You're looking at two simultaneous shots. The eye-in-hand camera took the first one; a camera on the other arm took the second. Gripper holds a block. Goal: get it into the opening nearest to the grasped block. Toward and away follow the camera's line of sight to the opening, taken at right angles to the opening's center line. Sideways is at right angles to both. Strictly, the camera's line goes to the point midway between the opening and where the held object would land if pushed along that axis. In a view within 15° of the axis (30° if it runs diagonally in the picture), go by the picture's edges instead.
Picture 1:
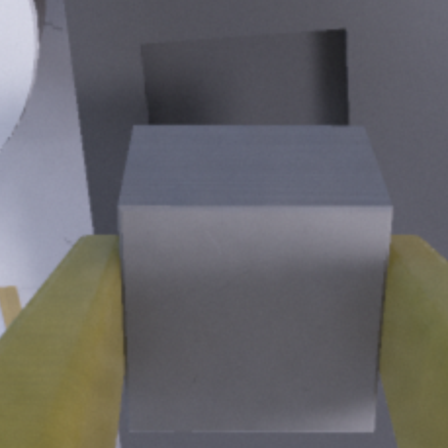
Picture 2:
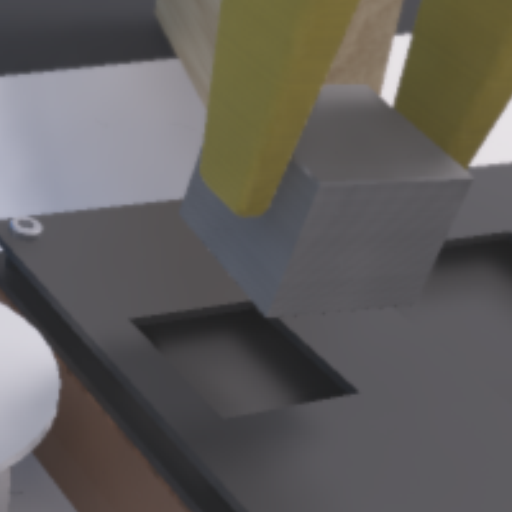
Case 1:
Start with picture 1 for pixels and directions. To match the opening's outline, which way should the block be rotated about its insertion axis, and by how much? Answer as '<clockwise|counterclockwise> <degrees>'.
counterclockwise 5

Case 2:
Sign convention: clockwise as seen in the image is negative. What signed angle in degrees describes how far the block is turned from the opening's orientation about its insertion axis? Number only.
-5

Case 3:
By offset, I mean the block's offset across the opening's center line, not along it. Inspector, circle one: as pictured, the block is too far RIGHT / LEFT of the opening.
Left

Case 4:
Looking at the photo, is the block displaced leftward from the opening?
Yes

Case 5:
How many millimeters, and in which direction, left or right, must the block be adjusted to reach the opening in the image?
1.2 mm, right

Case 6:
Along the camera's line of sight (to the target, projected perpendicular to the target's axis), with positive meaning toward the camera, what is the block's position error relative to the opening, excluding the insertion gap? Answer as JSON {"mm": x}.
{"mm": -5.2}

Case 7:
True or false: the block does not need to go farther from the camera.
True

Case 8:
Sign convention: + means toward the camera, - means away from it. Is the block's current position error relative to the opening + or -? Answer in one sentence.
The error is -.

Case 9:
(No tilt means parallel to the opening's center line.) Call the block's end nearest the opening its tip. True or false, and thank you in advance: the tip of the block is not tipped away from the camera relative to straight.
True

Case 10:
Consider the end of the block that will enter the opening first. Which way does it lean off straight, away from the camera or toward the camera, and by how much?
Toward the camera, 4°
